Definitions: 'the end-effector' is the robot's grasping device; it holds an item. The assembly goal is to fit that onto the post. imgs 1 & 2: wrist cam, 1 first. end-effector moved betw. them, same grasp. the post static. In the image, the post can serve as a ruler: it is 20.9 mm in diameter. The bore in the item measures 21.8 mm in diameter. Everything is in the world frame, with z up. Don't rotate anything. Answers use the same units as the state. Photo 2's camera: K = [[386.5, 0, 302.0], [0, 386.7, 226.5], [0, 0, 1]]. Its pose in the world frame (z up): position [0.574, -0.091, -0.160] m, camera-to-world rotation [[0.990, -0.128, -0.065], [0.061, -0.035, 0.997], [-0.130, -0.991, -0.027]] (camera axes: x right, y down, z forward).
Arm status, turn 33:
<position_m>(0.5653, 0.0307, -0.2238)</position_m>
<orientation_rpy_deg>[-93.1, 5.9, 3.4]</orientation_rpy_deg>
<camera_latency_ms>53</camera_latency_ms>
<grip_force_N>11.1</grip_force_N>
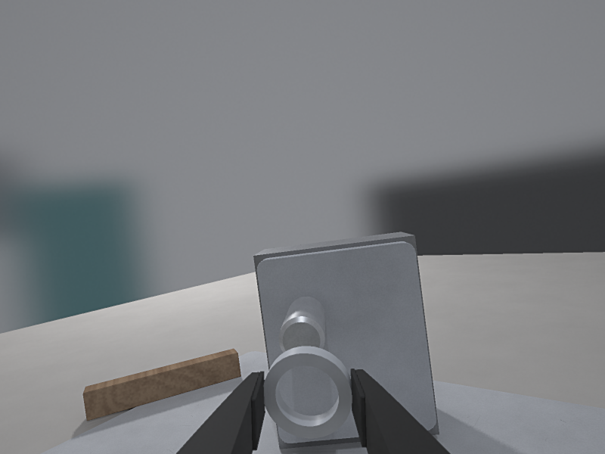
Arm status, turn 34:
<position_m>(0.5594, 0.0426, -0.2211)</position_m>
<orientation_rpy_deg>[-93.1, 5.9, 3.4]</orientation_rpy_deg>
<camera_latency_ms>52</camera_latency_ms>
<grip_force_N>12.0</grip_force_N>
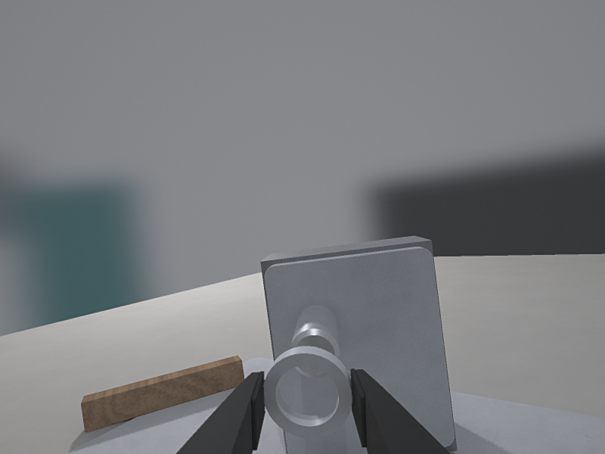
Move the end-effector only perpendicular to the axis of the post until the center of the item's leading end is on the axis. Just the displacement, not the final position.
(0.0017, 0.0000, 0.0029)
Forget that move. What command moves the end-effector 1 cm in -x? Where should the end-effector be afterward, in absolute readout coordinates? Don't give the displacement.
(0.5494, 0.0426, -0.2211)
